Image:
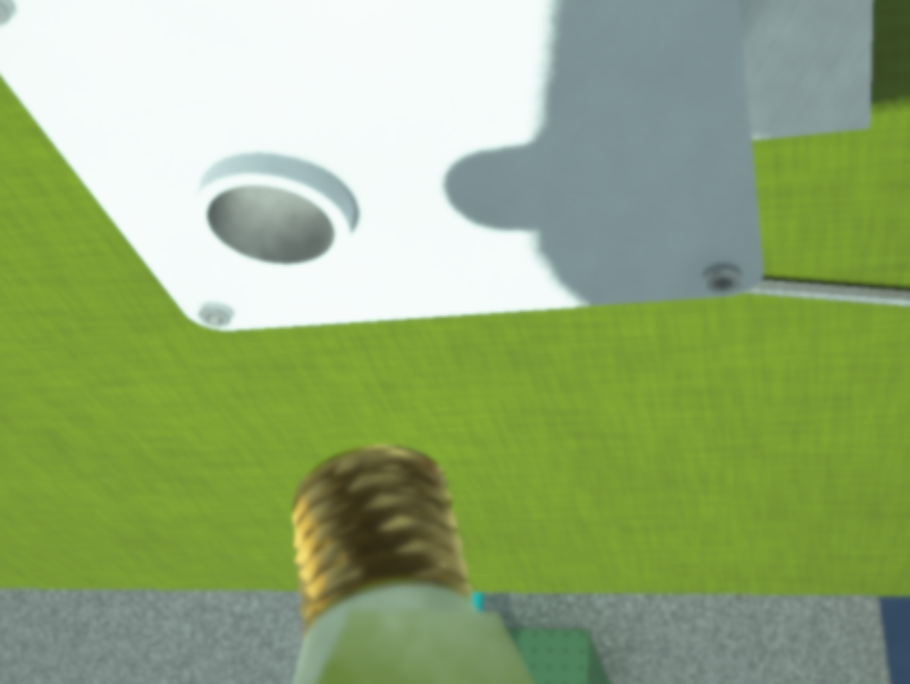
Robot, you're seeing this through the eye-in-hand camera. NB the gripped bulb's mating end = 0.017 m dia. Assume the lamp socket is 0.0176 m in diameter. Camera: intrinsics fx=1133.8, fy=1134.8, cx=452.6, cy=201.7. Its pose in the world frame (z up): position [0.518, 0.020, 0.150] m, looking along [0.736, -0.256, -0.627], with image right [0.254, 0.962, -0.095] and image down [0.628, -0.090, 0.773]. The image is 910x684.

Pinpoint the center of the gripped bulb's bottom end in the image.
(369, 491)

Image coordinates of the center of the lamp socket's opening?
(270, 226)

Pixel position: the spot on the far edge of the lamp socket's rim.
(266, 263)

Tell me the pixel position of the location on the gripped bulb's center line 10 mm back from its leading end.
(382, 573)

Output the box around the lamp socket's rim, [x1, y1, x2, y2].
[205, 184, 335, 265]

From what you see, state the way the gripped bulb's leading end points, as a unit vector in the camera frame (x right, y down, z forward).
[-0.18, -0.62, 0.76]

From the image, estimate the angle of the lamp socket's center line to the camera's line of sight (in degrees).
54 degrees

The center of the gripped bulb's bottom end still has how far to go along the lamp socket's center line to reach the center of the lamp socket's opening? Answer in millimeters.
39.7 mm

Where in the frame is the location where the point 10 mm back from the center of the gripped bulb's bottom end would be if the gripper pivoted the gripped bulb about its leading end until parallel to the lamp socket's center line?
(355, 584)

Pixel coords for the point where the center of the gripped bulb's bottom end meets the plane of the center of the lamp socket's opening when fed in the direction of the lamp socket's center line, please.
(412, 203)

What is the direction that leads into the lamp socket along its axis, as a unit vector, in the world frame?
[0.00, 0.00, -1.00]

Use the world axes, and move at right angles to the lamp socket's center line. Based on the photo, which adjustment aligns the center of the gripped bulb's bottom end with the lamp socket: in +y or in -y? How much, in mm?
-y, 20.6 mm

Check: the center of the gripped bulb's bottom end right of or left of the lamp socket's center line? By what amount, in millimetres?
Right, 17.7 mm

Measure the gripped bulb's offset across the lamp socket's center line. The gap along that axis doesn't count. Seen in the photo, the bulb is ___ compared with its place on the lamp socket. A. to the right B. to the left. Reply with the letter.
A

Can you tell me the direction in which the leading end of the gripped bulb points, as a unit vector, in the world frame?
[0.12, -0.32, -0.94]

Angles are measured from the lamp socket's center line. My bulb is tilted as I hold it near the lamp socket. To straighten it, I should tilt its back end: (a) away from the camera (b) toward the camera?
a

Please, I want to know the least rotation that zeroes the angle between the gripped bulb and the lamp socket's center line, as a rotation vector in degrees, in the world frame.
[18, 7, 0]

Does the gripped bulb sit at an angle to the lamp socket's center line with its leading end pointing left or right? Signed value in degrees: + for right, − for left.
-13

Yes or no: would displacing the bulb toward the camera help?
No

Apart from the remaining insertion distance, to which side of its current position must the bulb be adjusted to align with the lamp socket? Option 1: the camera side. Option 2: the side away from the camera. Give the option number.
2

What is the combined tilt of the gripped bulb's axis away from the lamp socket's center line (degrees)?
20 degrees
